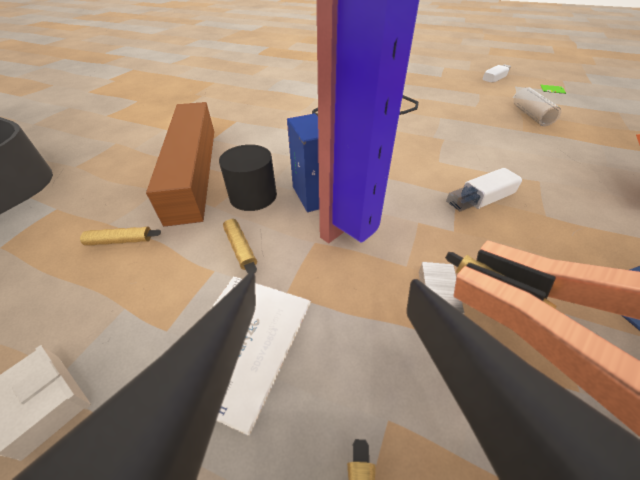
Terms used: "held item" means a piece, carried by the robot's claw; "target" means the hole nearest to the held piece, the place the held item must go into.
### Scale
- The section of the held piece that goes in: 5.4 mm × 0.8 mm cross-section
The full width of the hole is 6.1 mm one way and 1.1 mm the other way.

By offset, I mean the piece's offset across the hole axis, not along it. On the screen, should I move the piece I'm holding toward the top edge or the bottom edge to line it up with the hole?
bottom
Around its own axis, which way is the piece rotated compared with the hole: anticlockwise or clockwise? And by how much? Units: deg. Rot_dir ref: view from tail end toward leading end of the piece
Unclear from this view: somewhere between 32° clockwise and 5° anticlockwise. I'd look again from closer, or from another side.
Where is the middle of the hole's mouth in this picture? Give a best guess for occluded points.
(370, 220)
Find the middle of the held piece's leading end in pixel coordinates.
(446, 255)
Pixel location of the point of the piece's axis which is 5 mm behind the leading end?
(457, 261)
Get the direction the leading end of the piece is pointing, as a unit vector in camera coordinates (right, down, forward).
[-0.71, -0.50, 0.49]
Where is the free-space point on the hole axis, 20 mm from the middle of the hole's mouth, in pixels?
(404, 240)
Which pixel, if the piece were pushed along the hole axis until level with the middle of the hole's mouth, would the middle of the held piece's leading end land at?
(375, 213)
